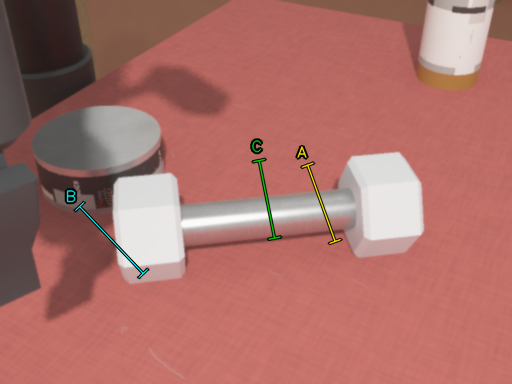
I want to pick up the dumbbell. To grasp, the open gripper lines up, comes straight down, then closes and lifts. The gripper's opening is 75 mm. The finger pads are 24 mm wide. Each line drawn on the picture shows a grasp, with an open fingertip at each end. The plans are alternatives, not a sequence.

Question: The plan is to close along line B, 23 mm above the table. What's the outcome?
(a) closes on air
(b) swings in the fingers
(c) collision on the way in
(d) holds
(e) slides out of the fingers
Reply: c

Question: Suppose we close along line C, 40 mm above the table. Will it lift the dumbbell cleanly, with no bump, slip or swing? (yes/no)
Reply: no
